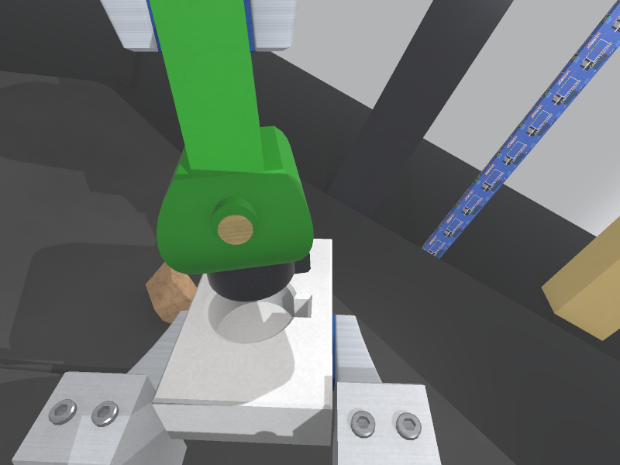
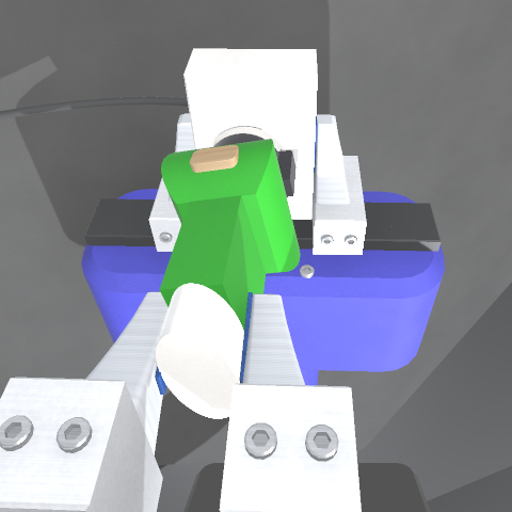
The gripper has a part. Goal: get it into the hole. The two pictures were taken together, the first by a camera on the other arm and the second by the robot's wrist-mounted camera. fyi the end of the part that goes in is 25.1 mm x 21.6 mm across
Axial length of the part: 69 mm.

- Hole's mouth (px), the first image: [251, 303]
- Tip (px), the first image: [252, 272]
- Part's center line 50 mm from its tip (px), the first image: [214, 51]
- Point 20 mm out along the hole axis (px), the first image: [241, 242]
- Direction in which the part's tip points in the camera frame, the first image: [0.05, 0.83, 0.56]
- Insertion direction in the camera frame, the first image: [0.01, 0.79, 0.61]
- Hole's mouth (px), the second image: [246, 158]
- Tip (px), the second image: [246, 164]
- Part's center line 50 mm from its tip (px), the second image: [217, 296]
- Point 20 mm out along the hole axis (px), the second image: [241, 202]
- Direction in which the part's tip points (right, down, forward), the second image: [0.07, -0.60, 0.79]
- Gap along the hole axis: 7.5 mm
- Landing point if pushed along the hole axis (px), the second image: [248, 148]
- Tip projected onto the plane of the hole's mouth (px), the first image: [255, 293]
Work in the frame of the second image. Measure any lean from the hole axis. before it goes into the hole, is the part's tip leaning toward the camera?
no
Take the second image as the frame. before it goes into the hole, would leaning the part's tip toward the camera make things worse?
no
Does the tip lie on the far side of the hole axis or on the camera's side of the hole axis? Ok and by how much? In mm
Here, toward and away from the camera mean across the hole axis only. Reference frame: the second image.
Camera's side, 3.7 mm
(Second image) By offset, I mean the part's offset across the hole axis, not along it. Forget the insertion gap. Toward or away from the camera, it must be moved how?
Away from the camera
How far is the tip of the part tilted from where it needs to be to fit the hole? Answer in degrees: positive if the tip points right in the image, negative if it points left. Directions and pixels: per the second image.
+3°
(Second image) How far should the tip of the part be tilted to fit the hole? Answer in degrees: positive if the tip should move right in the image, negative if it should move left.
-3°
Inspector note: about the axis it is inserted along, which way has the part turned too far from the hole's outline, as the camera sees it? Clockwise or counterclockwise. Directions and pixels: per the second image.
counterclockwise
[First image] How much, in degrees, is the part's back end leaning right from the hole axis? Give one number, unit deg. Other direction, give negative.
-1
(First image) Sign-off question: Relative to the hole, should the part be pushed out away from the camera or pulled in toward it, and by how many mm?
In toward the camera, 3.4 mm
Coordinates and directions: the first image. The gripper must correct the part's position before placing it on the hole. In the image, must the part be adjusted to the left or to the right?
To the left
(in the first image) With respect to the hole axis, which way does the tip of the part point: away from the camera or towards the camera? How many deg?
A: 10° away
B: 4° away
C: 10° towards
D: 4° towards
D
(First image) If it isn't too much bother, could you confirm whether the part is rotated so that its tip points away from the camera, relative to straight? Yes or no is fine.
No
